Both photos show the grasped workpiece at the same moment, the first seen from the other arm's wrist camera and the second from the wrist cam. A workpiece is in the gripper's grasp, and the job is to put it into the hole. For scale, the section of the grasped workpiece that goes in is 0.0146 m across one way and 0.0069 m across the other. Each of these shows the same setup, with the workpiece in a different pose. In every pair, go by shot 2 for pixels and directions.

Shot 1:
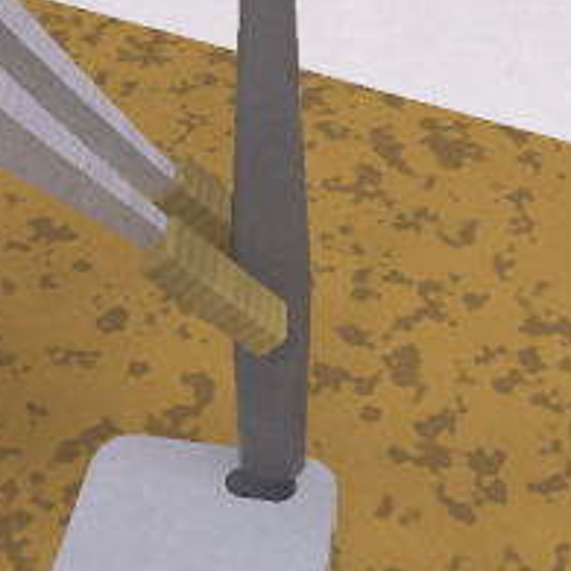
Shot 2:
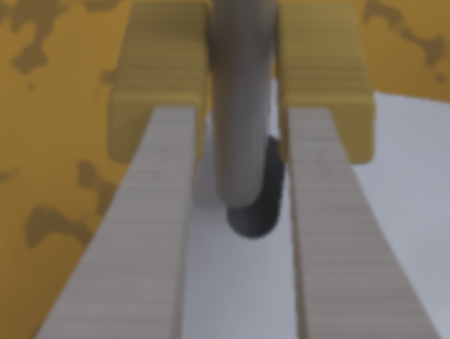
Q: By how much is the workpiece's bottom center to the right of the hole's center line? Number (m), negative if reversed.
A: -0.0023
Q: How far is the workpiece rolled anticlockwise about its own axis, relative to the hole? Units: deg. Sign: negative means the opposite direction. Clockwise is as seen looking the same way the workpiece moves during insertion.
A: 0
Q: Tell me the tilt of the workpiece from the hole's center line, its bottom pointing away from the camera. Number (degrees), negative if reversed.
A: 0
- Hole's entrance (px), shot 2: [256, 184]

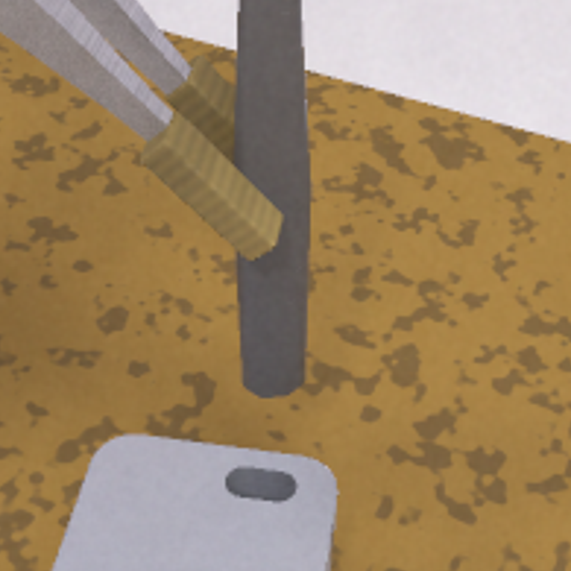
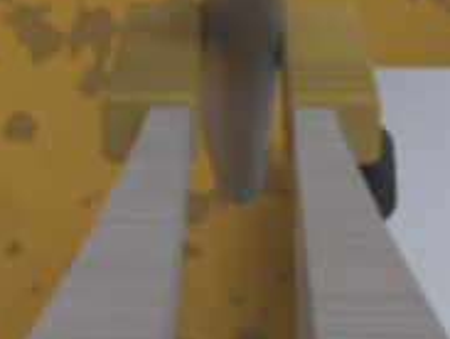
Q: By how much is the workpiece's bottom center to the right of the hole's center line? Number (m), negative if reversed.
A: -0.0213
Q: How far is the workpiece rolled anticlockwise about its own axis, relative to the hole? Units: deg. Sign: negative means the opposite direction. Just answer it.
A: +18
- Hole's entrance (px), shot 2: [369, 171]

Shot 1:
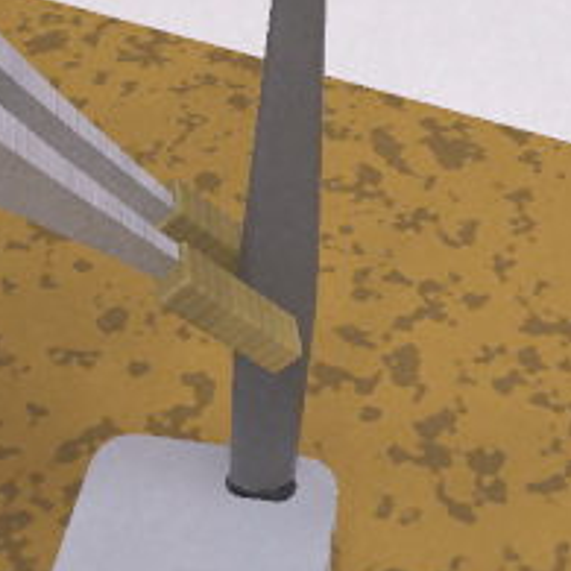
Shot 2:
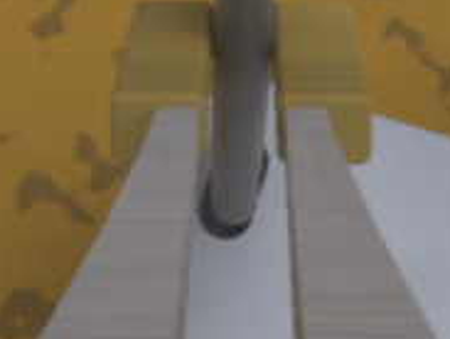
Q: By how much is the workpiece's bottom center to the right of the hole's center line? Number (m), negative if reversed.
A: +0.0001
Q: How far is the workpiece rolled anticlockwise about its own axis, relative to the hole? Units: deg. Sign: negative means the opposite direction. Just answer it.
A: +17
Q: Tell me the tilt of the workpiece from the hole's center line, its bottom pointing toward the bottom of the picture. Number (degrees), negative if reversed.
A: +3
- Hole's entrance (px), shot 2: [234, 185]

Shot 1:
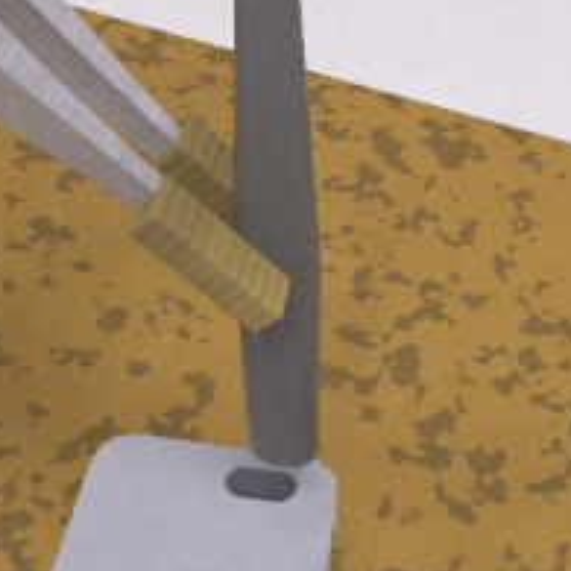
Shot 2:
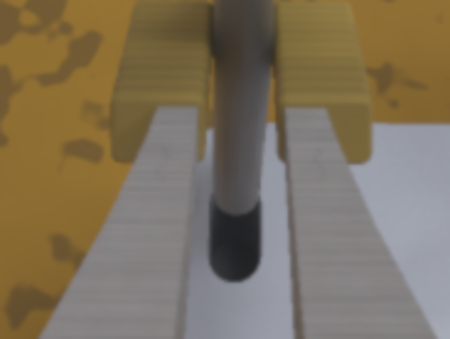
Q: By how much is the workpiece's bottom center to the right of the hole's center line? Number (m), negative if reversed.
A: +0.0002
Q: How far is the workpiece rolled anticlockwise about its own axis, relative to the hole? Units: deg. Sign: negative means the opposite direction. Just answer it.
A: +1
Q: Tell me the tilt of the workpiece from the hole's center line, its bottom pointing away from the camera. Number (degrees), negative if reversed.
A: +1
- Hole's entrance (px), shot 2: [235, 229]

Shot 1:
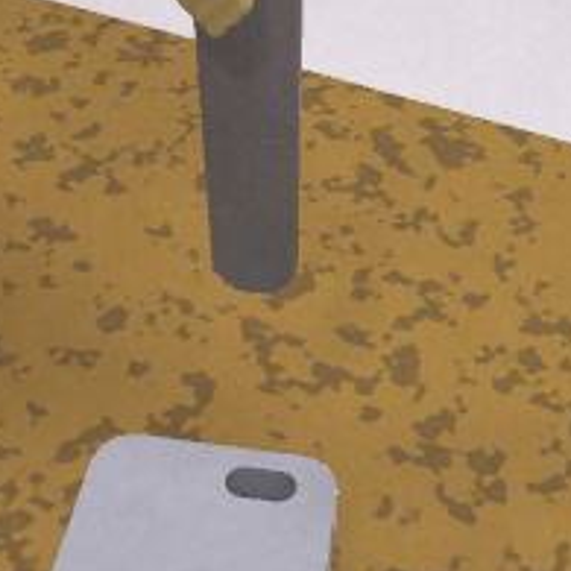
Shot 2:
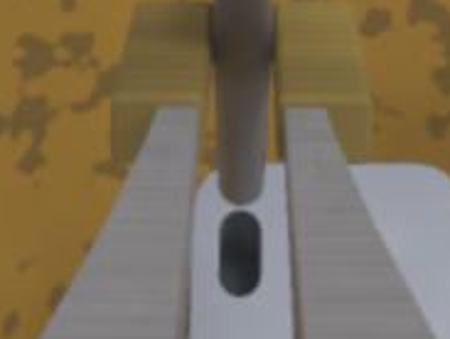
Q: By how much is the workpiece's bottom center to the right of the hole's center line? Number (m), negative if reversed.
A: 0.0000
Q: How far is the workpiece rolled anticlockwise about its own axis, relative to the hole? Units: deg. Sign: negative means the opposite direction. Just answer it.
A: 0
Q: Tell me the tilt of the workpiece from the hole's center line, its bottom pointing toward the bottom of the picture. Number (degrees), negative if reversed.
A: 0
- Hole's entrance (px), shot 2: [240, 252]
